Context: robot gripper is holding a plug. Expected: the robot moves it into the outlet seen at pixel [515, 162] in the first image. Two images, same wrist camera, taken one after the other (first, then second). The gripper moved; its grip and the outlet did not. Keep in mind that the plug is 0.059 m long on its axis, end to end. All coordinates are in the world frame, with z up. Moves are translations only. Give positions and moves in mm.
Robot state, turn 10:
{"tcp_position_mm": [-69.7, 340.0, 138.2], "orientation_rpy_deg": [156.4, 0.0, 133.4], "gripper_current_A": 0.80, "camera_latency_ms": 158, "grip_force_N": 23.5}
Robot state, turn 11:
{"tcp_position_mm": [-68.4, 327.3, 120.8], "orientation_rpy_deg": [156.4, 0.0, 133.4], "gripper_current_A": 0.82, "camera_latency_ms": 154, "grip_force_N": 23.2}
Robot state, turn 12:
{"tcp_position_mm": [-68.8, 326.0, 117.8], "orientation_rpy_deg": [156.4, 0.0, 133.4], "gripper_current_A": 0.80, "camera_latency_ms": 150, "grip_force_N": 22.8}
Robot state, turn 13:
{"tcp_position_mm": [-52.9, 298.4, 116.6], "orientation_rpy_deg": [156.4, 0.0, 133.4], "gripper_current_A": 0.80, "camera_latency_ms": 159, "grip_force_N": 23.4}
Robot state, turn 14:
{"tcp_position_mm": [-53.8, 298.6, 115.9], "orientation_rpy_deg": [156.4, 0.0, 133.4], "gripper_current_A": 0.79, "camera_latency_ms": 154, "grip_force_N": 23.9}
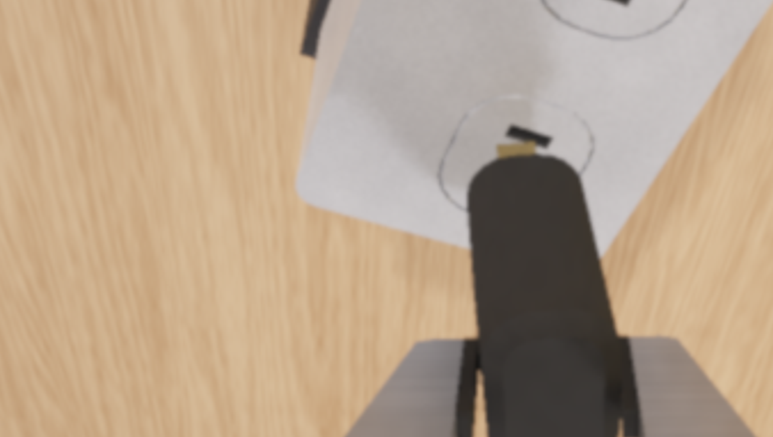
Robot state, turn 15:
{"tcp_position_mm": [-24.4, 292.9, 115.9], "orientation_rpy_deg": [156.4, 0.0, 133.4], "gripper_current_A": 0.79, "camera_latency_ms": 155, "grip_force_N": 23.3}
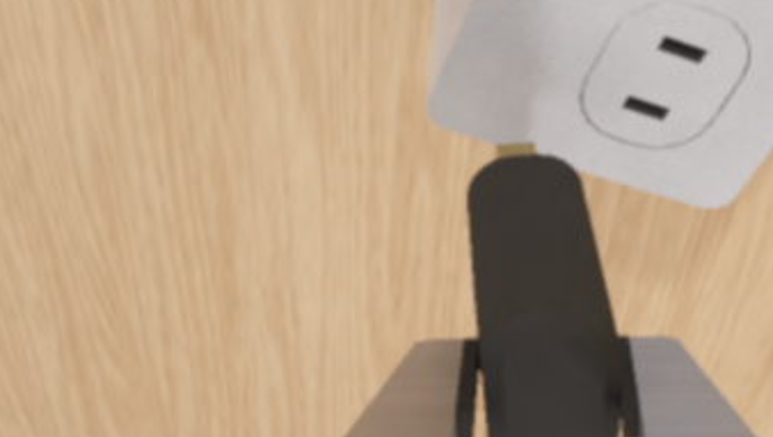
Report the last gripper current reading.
0.79 A
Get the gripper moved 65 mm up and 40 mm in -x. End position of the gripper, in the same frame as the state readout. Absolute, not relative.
[-64.4, 292.9, 180.9]
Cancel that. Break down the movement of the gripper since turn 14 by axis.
[29.4, -5.7, 0.0]
